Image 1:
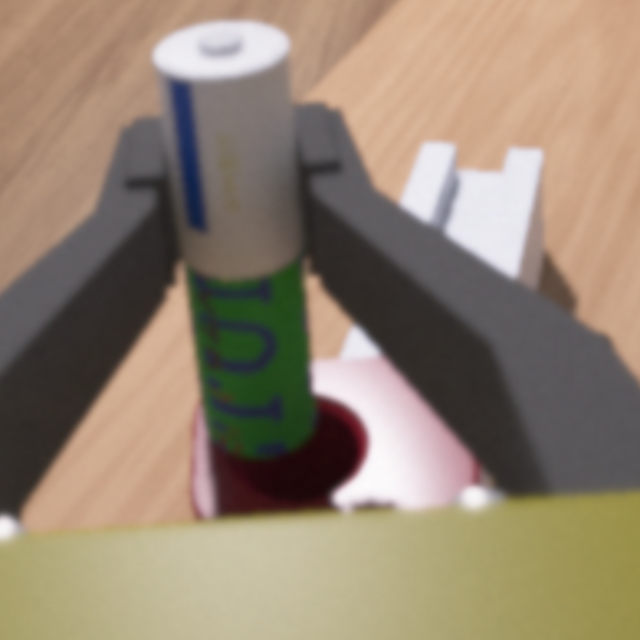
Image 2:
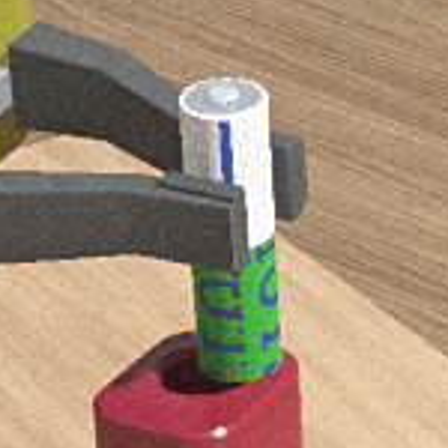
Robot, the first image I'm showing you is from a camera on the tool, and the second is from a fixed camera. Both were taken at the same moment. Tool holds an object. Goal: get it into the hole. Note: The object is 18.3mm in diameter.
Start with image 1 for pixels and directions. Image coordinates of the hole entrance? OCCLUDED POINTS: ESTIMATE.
(298, 443)
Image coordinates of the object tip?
(259, 415)
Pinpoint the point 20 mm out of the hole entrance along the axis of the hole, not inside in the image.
(282, 344)
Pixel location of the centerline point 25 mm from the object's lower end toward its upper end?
(246, 287)
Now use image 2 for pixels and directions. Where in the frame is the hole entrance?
(203, 369)
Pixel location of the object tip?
(240, 361)
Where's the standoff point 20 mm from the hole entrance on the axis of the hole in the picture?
(197, 288)
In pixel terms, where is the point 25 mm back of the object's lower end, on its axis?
(233, 262)
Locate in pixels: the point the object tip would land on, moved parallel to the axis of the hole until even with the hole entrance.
(240, 363)
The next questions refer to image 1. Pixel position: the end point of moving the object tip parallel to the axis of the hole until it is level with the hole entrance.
(260, 418)
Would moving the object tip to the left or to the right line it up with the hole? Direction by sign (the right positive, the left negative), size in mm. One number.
5.2
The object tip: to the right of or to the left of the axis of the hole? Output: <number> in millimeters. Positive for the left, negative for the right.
5.2
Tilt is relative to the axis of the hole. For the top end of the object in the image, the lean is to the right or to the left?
right
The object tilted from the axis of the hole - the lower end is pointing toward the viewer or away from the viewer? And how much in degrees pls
1 deg toward
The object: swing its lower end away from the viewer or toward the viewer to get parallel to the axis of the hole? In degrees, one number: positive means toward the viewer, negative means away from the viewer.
-1
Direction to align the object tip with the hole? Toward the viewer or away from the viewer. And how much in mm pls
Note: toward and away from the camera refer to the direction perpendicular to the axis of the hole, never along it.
6.4 mm toward
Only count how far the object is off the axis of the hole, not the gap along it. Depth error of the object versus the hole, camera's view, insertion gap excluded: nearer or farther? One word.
farther
